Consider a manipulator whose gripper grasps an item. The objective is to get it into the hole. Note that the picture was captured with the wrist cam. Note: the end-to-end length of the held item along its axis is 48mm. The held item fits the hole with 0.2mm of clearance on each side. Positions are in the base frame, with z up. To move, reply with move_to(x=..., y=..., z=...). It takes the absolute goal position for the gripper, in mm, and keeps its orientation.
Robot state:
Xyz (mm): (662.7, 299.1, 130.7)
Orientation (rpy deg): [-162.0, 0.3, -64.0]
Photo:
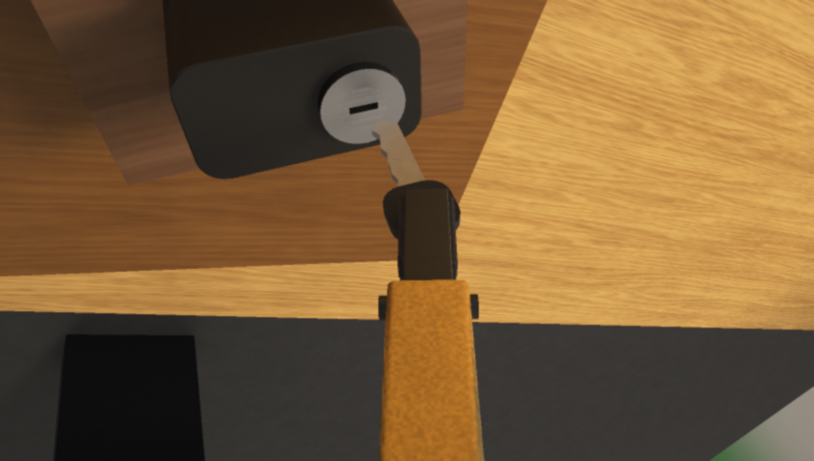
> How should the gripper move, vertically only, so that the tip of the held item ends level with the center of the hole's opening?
move_to(x=662.7, y=299.1, z=121.9)
